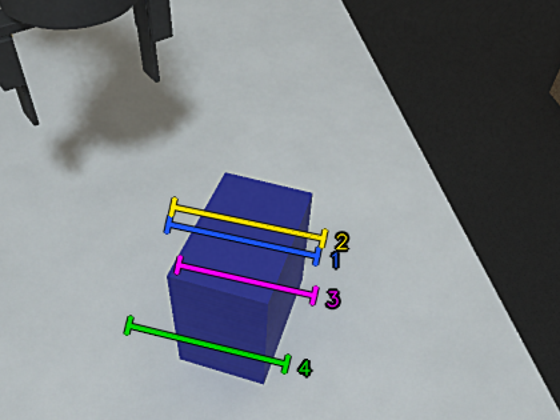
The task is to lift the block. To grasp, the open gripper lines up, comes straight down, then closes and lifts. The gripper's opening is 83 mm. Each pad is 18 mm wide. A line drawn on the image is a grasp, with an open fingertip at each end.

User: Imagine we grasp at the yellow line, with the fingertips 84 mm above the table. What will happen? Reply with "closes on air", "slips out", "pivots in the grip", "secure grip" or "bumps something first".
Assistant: closes on air
